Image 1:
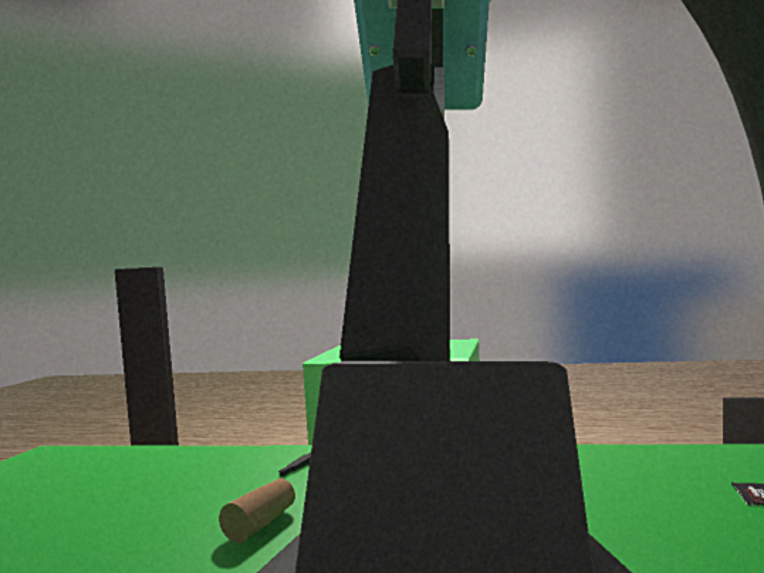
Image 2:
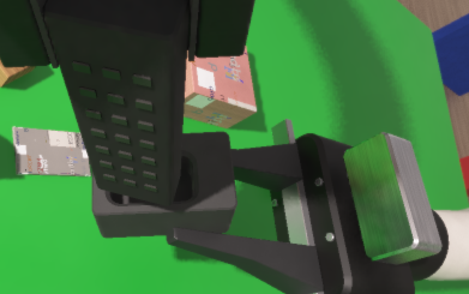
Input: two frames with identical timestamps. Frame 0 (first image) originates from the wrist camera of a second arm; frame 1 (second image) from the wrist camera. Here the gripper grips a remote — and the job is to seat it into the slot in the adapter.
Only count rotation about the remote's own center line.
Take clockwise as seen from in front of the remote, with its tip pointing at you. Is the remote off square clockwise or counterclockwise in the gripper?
counterclockwise

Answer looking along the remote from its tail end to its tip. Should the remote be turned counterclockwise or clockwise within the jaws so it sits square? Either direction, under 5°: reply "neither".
counterclockwise

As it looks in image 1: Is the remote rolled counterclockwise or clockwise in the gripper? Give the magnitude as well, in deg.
counterclockwise, 18°

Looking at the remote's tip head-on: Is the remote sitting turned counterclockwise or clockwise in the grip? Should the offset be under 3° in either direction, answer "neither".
counterclockwise
